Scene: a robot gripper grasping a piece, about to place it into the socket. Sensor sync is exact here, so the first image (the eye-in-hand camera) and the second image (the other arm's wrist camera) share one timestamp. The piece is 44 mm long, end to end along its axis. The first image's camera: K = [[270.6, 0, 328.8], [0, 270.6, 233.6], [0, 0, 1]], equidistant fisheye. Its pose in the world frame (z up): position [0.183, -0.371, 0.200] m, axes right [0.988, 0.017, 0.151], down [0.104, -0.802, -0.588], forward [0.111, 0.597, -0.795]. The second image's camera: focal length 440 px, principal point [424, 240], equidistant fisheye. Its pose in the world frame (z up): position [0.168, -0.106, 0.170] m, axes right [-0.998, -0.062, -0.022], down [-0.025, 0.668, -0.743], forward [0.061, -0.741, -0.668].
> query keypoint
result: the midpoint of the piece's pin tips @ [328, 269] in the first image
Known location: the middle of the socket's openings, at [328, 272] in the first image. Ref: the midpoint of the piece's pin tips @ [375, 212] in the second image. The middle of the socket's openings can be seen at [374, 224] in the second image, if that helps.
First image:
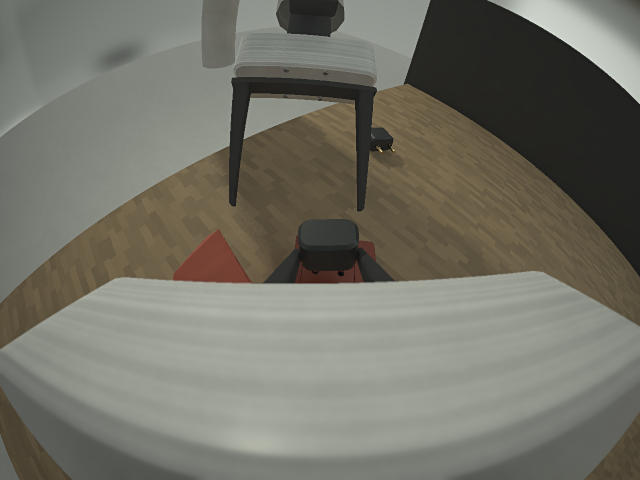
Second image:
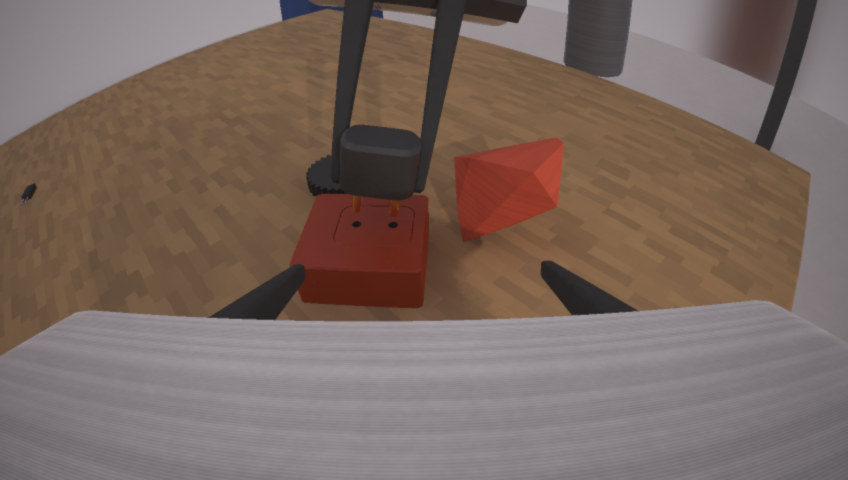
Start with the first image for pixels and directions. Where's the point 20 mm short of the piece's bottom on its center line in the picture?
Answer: [328, 254]
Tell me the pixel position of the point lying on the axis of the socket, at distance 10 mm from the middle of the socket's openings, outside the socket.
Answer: [330, 265]
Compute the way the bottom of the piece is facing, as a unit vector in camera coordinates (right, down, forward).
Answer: [0.01, 0.60, 0.80]
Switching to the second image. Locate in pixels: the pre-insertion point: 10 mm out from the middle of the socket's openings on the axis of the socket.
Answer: [372, 209]
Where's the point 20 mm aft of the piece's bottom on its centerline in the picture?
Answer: [377, 180]
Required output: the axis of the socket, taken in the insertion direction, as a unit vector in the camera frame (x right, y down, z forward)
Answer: [0.02, 0.74, 0.67]
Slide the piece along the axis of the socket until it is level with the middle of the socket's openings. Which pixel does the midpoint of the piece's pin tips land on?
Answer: [376, 222]
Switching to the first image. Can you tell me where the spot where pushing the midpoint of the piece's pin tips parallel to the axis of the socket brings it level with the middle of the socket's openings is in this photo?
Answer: [327, 274]
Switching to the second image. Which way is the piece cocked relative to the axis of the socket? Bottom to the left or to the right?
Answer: left
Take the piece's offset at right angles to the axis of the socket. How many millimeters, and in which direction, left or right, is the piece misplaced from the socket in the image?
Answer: 0.9 mm, right
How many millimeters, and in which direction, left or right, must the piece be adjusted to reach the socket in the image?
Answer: 0.9 mm, left
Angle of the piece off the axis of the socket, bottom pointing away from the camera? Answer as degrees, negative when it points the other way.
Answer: 2.4
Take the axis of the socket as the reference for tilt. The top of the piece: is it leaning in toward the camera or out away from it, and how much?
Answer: In toward the camera, 2.4 degrees
